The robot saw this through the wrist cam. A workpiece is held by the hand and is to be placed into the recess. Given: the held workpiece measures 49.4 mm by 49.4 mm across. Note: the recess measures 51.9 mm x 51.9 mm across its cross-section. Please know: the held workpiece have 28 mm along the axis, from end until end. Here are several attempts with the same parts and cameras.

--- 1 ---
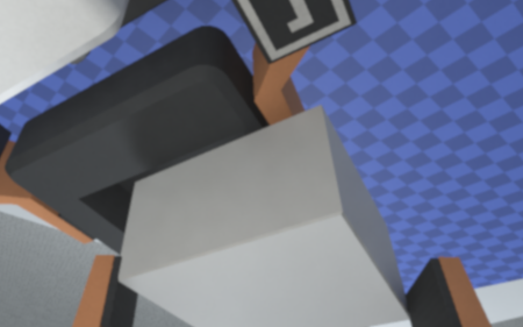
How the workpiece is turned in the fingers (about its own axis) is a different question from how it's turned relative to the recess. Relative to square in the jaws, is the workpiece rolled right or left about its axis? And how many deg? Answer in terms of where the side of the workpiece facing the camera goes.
left, 29.6°
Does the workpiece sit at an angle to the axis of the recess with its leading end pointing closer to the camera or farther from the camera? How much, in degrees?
0.0°
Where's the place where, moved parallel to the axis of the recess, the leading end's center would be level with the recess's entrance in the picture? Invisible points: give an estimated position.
(266, 196)
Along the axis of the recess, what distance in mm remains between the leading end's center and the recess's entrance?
2.3 mm

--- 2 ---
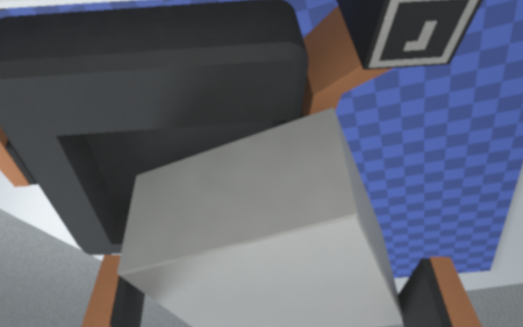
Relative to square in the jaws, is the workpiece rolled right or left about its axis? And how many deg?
left, 25.2°
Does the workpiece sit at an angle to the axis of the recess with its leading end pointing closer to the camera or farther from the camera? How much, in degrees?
farther, 4.3°
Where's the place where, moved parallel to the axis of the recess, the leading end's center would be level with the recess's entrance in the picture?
(264, 187)
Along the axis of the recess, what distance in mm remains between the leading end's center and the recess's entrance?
5.1 mm

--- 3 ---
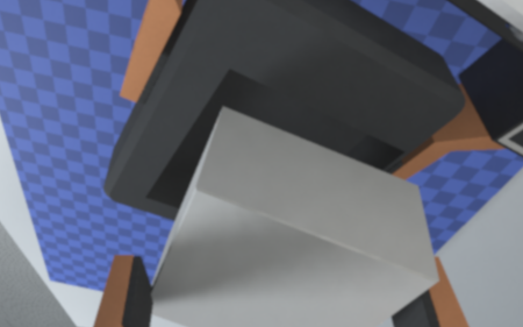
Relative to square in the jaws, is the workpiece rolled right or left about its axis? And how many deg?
right, 20.9°
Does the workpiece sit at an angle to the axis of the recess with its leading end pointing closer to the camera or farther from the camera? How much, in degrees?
farther, 8.6°
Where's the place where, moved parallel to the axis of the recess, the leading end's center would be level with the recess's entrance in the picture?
(275, 184)
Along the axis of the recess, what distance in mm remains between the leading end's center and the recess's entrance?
9.4 mm

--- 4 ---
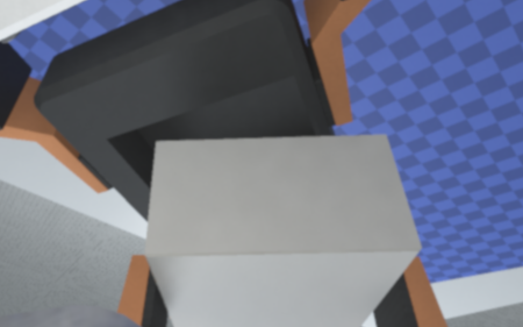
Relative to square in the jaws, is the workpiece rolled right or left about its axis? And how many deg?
right, 0.1°
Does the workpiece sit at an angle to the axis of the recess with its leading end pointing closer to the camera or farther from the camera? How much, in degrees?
closer, 4.6°
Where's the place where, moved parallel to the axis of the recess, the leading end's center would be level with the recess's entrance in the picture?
(262, 164)
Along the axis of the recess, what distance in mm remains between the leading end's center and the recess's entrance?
12.5 mm

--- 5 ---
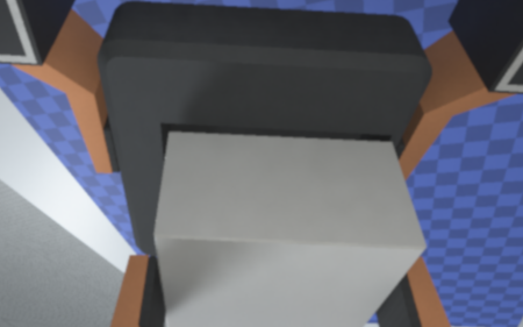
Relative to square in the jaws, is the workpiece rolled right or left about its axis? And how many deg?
right, 4.3°
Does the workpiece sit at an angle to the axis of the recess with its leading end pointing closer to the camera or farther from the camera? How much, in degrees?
closer, 0.1°
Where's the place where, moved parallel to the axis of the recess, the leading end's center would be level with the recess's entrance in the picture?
(266, 198)
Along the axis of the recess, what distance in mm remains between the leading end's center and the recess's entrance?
1.5 mm

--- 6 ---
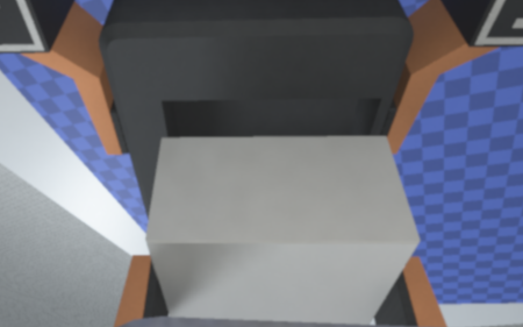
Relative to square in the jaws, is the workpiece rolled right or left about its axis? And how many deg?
0.0°
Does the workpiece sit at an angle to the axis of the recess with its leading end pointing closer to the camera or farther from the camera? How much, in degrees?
0.0°
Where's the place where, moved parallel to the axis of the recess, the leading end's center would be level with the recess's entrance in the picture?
(264, 172)
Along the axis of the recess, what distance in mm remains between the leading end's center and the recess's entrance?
11.0 mm

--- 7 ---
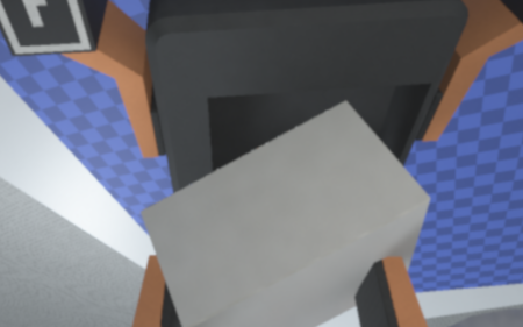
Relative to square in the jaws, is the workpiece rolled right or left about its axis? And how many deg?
left, 15.1°
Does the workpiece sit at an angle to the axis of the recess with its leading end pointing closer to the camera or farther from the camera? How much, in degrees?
closer, 8.6°
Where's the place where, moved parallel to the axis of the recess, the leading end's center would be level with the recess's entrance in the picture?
(258, 172)
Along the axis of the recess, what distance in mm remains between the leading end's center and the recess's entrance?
11.8 mm
